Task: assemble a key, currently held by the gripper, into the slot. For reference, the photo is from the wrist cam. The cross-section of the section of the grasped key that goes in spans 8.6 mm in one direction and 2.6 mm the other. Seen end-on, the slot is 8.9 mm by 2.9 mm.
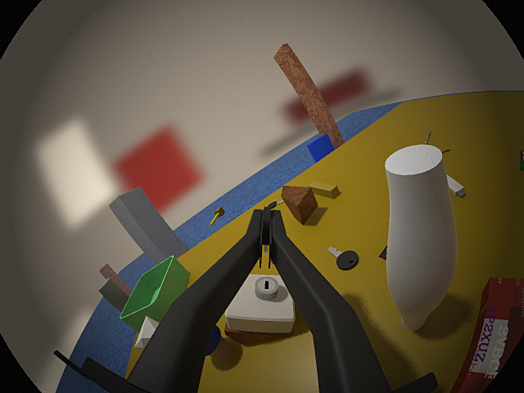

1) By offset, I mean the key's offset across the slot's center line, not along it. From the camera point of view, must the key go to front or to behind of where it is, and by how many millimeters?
To front, 2 mm
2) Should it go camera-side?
Yes.
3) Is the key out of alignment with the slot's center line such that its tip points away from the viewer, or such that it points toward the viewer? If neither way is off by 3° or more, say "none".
away
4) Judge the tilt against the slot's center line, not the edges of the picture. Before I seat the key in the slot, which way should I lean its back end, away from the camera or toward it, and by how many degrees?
Away from the camera, by 18 degrees.
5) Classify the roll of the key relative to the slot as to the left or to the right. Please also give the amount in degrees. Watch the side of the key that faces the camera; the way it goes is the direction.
Can't tell exactly from this view: probably between 6° left and 25° right. A closer look or another angle would help.
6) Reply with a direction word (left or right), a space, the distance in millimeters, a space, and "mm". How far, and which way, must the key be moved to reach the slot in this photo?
right 2 mm
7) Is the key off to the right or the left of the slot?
It's off to the left.
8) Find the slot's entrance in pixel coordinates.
x=266, y=284
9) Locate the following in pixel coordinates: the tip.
x=265, y=253
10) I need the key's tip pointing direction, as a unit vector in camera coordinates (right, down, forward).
[0.00, 0.76, 0.65]
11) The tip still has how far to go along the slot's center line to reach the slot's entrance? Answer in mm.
33 mm
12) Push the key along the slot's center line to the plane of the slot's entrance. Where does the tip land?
x=264, y=282
